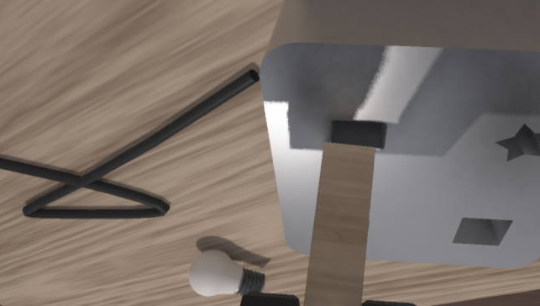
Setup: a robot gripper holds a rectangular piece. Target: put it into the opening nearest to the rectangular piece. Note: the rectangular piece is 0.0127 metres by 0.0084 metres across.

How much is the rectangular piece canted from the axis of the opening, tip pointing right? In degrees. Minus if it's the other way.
4
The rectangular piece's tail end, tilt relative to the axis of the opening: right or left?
Left
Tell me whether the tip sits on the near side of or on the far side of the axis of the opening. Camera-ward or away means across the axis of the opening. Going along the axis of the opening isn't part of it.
Far side
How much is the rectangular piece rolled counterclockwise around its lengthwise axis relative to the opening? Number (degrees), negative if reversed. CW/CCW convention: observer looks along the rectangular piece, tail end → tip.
0
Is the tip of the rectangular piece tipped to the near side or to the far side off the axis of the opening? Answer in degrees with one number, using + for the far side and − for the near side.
-34
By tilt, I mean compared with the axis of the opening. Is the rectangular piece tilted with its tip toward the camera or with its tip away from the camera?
It's tilted 34° with its tip toward the camera.
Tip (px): (349, 147)
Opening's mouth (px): (357, 135)
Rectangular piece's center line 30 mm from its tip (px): (336, 273)
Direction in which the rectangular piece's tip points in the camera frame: [0.12, -0.96, 0.25]
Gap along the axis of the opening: 3 mm
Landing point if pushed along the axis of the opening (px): (350, 138)
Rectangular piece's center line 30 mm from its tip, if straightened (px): (344, 261)
